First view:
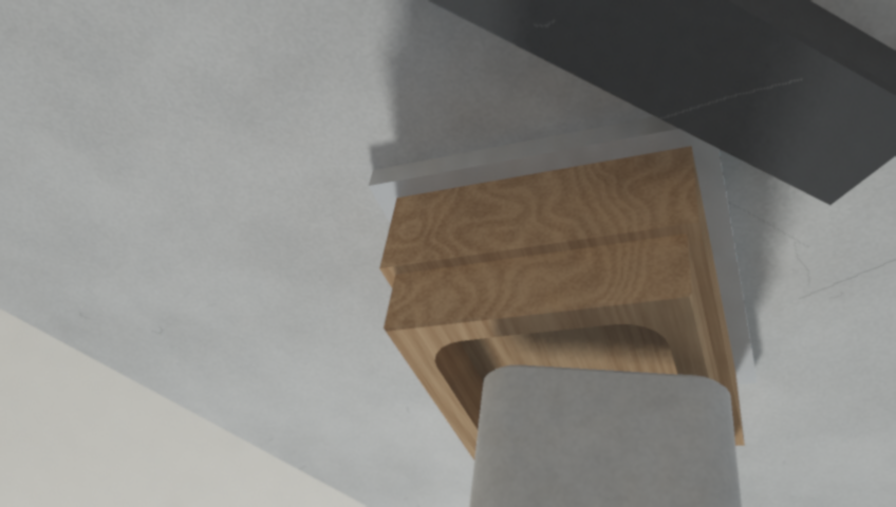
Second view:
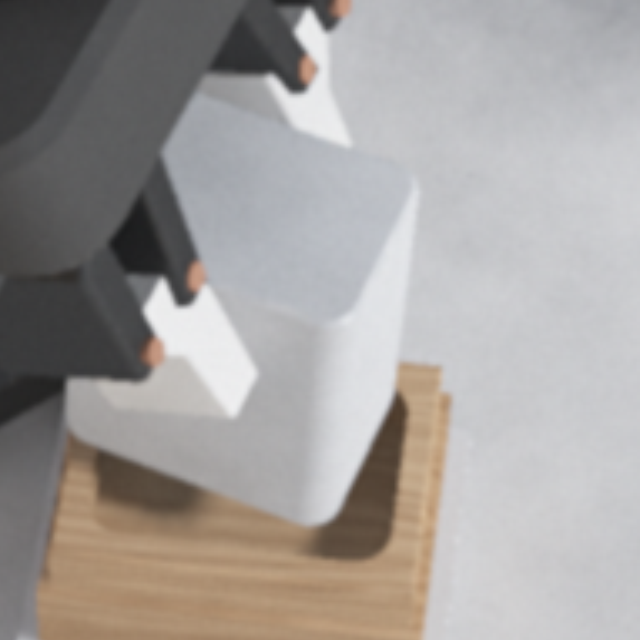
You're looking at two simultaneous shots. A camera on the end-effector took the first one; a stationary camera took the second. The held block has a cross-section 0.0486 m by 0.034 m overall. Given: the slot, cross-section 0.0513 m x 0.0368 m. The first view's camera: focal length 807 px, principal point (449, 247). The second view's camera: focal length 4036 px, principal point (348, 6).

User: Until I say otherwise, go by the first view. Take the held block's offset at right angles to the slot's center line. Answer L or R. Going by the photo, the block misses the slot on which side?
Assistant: R

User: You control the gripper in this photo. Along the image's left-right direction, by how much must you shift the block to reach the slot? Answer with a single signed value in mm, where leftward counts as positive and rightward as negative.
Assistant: +3.4 mm

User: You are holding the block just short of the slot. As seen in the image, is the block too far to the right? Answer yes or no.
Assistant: Yes

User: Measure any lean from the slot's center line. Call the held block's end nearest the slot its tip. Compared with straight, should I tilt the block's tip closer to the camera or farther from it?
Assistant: Farther from the camera.

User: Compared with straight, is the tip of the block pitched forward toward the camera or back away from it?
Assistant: The tip is pitched forward toward the camera.

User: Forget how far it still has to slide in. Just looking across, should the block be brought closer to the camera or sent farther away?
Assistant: farther away

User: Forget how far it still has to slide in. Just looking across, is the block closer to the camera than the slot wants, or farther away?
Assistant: closer

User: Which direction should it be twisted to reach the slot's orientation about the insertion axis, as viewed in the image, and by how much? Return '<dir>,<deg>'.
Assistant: counterclockwise,15

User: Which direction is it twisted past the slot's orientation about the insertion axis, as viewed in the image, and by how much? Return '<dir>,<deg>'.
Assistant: clockwise,15
